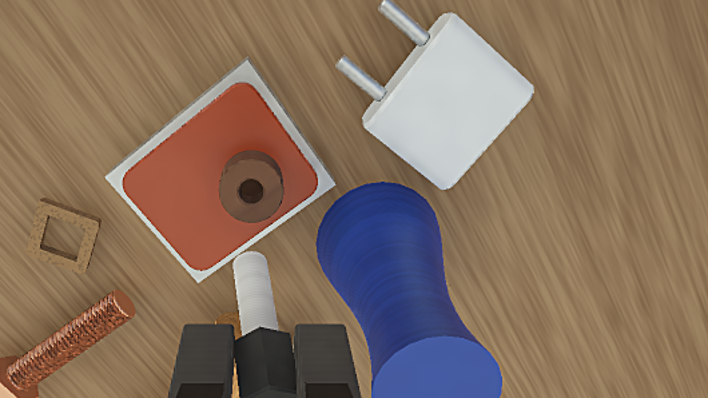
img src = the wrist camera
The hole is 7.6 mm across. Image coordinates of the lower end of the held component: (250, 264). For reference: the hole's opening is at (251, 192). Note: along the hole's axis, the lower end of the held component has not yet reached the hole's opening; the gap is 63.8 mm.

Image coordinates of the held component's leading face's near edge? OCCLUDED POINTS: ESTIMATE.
(251, 251)
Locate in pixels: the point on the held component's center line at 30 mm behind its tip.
(266, 374)
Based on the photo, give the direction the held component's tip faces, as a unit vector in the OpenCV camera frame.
[-0.12, -0.78, 0.62]
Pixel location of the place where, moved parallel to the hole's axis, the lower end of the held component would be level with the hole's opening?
(253, 178)
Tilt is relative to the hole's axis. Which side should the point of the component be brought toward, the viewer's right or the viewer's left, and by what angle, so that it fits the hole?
The viewer's right, 8°
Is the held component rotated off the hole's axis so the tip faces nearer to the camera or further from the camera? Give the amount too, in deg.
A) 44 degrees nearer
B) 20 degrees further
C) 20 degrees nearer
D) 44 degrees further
C
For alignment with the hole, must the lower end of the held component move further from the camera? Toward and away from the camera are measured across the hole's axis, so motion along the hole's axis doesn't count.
Yes
